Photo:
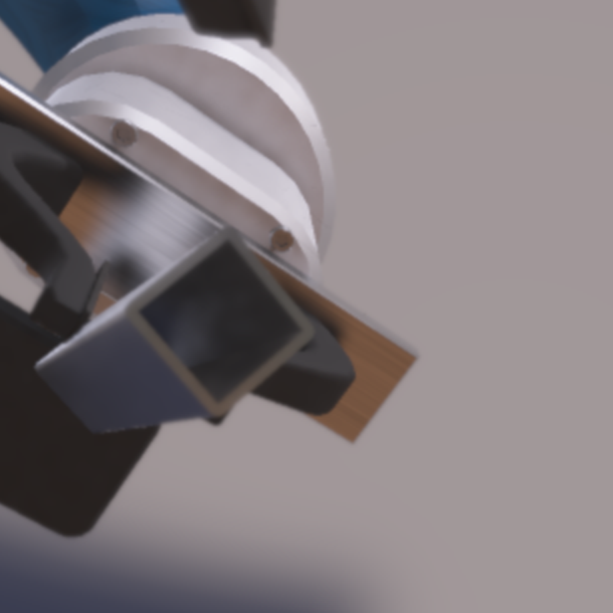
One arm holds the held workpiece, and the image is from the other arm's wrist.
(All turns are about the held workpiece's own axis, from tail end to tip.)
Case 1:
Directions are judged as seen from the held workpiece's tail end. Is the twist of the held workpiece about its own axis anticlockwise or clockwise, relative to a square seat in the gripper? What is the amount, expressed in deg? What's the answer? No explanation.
19° anticlockwise
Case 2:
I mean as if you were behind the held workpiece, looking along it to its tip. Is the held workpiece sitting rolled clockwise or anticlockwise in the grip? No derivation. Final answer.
Anticlockwise
